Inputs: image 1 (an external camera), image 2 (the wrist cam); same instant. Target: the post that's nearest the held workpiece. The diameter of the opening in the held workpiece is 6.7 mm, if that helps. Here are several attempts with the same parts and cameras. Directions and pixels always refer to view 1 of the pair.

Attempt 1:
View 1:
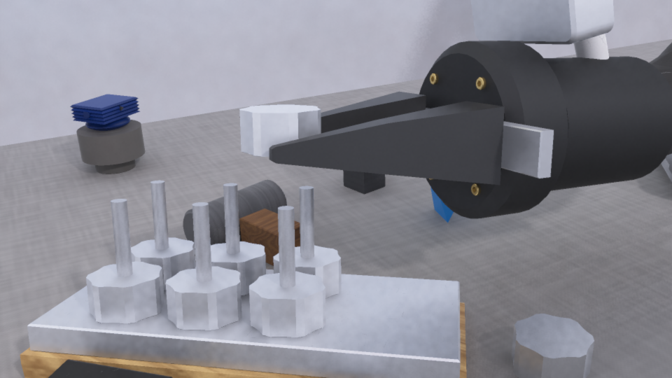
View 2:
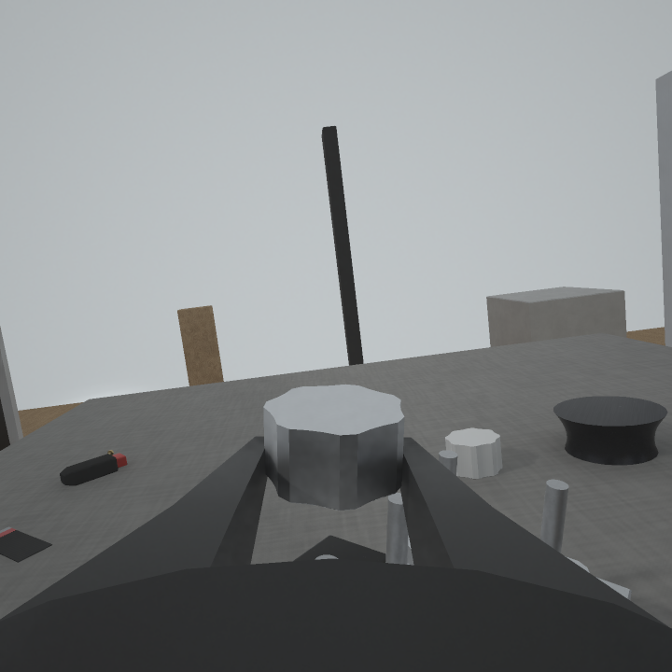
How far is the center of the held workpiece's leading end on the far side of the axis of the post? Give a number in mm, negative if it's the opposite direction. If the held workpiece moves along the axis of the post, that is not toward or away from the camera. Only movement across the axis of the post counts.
1.4
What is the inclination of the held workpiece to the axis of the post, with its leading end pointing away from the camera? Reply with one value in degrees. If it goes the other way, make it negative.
0
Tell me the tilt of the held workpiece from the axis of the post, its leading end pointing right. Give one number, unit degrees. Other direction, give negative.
0

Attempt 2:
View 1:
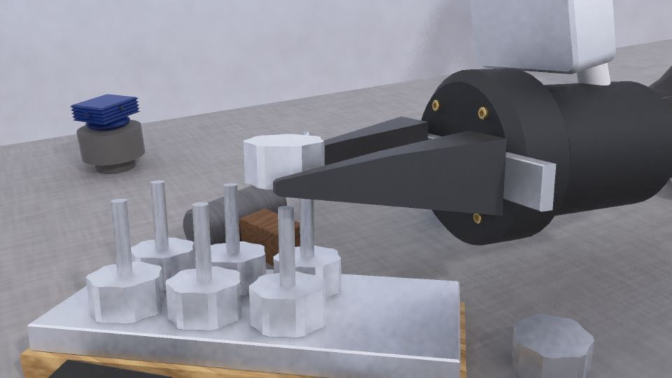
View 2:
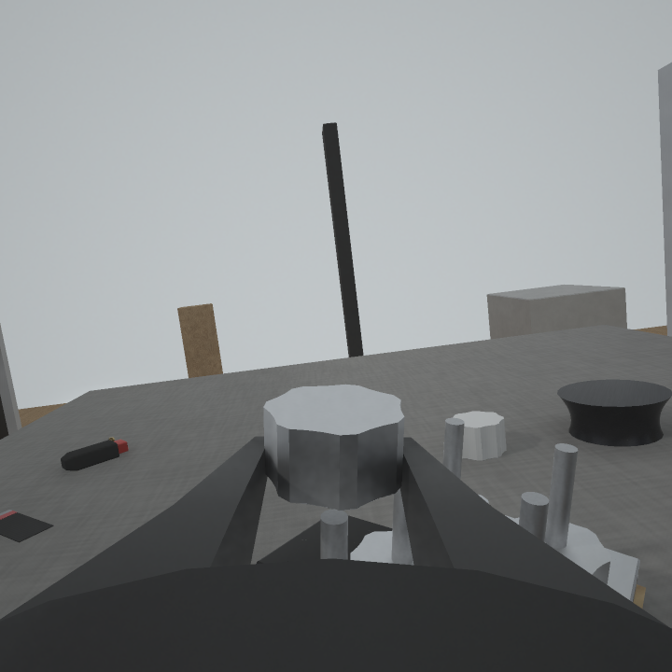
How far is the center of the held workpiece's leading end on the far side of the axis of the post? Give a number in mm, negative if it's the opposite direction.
0.0
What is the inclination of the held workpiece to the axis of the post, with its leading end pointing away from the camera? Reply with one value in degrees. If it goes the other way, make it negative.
0
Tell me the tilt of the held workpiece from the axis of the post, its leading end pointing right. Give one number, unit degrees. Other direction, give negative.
0

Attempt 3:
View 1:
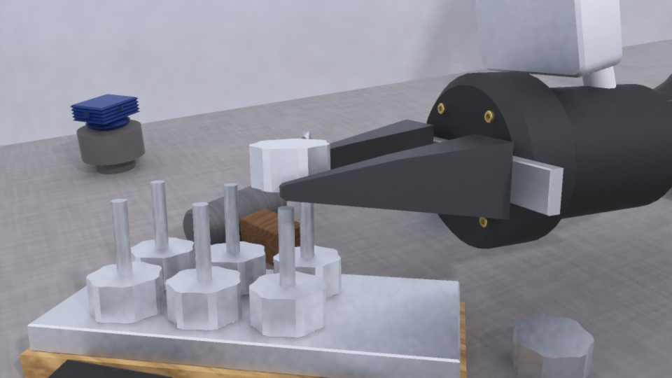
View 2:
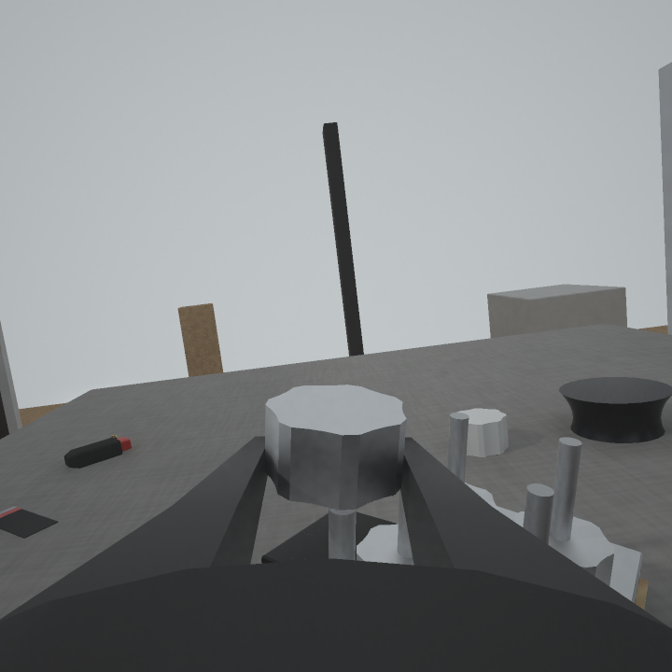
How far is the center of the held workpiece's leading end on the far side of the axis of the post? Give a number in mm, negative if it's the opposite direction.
-1.3
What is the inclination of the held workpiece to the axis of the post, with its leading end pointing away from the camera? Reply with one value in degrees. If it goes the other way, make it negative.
-2
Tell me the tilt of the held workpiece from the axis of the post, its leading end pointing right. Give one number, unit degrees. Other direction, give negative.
1

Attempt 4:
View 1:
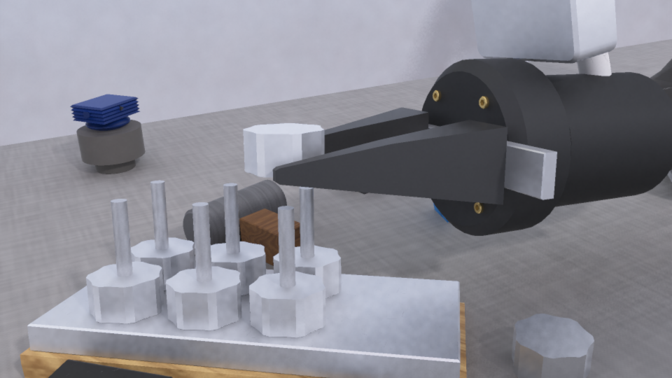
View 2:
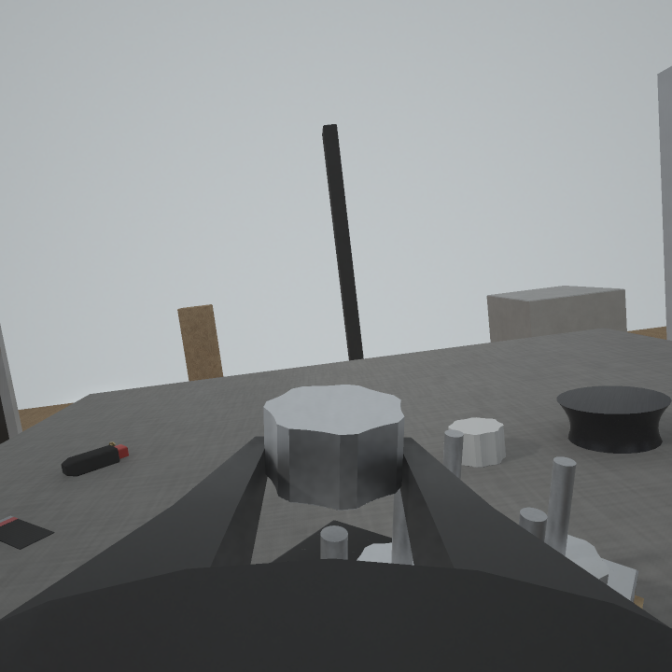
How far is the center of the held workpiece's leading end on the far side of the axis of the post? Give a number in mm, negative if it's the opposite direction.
0.0
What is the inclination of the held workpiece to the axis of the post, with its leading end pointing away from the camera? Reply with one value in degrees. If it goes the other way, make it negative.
0
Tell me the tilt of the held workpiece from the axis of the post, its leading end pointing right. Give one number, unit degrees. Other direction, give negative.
0

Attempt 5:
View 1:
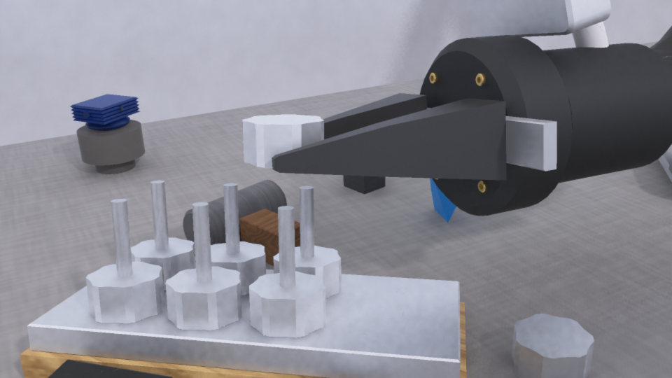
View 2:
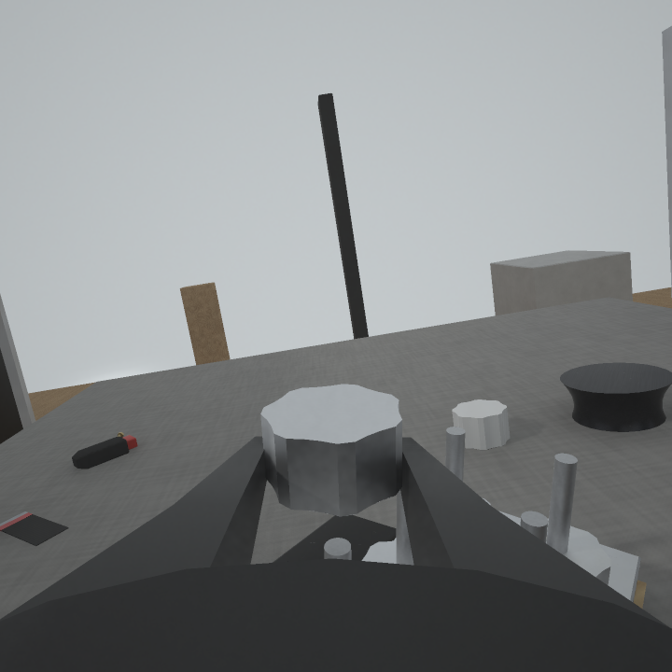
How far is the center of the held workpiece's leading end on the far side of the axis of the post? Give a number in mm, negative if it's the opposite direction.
0.0
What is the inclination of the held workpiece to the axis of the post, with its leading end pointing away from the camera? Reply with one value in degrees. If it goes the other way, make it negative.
0
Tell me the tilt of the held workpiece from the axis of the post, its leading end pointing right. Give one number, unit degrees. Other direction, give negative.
0
